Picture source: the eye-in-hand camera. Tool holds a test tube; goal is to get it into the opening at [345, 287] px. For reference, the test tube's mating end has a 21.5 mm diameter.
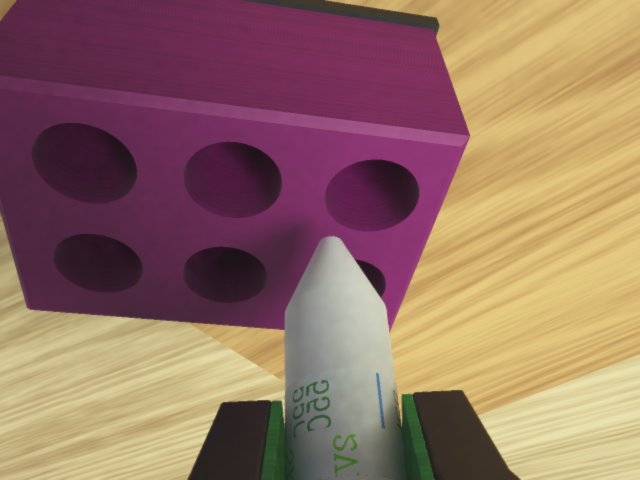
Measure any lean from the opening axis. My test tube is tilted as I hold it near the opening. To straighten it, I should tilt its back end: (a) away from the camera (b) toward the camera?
b
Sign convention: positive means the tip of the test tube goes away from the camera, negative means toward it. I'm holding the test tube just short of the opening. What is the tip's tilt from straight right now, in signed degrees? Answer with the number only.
-6
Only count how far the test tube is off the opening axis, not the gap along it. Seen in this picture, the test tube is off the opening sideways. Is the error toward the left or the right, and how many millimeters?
Toward the left, 3 mm
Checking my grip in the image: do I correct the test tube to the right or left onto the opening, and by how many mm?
Right, 3 mm
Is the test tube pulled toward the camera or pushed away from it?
pulled
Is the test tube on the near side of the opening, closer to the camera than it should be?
Yes
